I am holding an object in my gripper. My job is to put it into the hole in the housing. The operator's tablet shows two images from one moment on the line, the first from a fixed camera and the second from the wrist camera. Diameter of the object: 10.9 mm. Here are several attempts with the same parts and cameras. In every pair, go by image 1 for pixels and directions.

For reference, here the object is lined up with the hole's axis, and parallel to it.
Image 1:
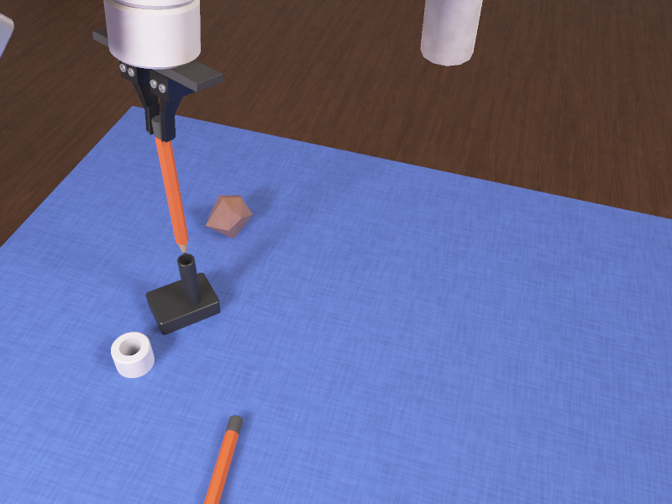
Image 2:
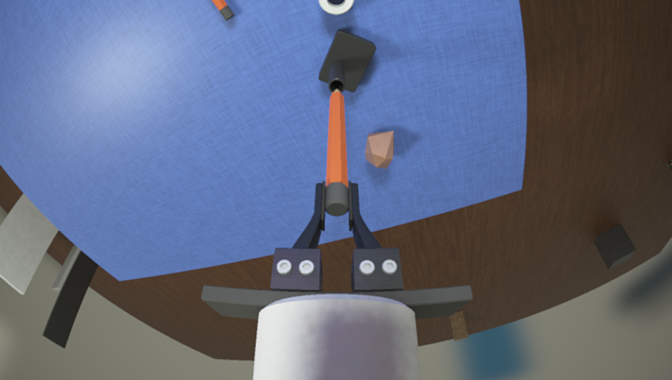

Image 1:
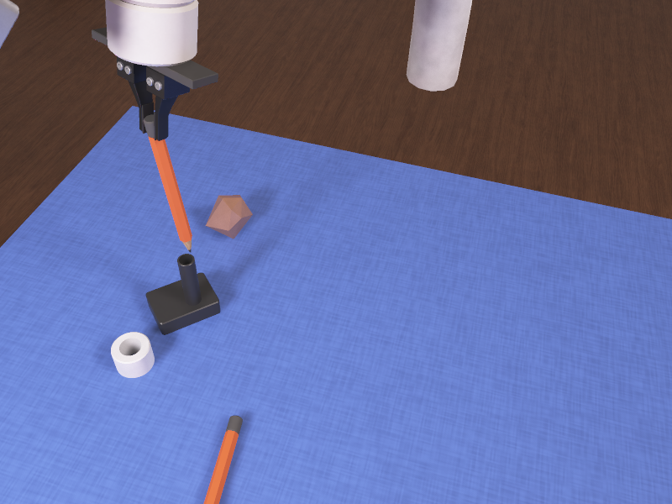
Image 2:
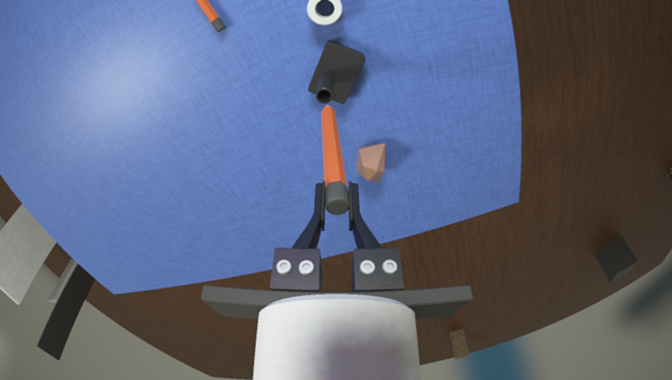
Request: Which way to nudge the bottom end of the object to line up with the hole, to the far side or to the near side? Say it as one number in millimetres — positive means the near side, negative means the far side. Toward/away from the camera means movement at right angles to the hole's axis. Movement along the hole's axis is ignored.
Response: 7

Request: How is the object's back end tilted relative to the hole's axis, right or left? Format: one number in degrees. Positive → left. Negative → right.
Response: 4
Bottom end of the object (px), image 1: [190, 252]
